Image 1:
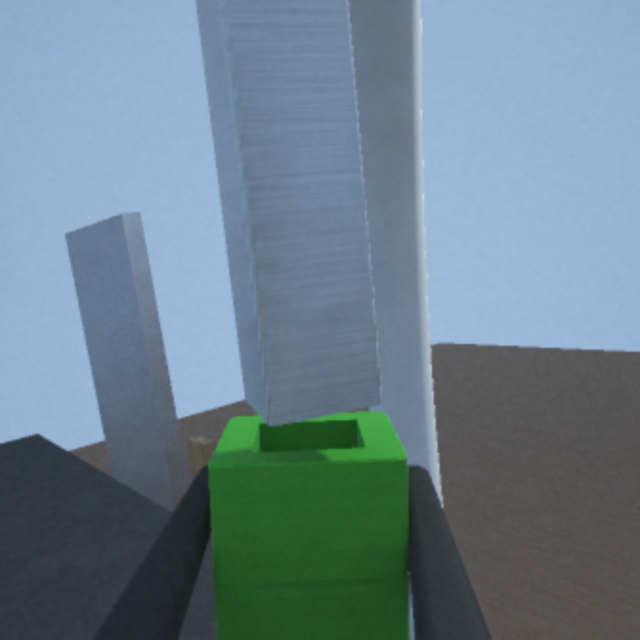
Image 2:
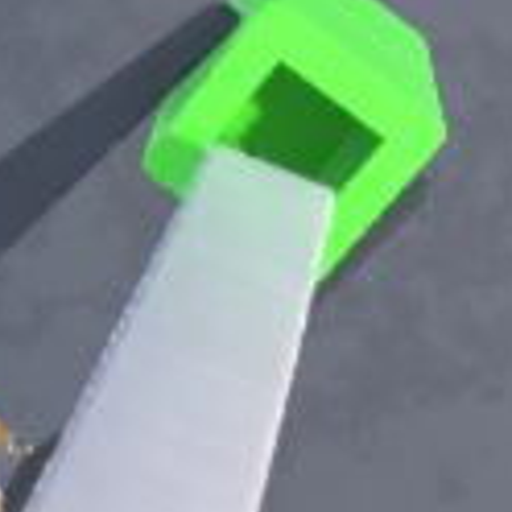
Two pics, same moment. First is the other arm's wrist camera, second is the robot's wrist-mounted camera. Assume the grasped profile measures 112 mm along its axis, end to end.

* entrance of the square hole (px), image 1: [308, 434]
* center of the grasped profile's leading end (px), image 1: [311, 400]
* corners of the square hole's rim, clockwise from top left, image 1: [259, 423], [357, 419], [365, 447], [251, 452]
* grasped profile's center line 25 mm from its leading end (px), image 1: [295, 258]
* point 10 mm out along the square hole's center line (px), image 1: [306, 383]
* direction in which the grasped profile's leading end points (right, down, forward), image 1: [0.09, 0.98, 0.17]
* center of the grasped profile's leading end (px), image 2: [250, 224]
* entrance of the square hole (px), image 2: [291, 149]
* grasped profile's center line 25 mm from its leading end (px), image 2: [223, 296]
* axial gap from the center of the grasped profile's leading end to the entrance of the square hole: 9.0 mm
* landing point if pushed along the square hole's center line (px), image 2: [253, 202]
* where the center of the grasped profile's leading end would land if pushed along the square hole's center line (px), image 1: [312, 450]

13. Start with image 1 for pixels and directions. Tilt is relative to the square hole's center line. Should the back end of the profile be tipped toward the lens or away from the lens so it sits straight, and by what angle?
Away from the lens, 3°

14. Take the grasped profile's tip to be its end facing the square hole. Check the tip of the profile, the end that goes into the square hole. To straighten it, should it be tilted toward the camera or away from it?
Toward the camera

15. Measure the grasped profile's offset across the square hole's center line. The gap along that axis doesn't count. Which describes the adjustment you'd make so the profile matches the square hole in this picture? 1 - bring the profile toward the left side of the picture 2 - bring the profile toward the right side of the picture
1

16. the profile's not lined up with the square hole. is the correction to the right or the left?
to the left

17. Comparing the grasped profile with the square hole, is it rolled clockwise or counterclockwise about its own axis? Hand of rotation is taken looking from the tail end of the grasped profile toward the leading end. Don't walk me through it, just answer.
counterclockwise

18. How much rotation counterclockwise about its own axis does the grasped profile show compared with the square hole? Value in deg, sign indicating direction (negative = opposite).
17

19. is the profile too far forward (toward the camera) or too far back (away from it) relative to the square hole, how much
too far forward, 10.3 mm

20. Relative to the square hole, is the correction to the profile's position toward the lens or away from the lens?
Away from the lens
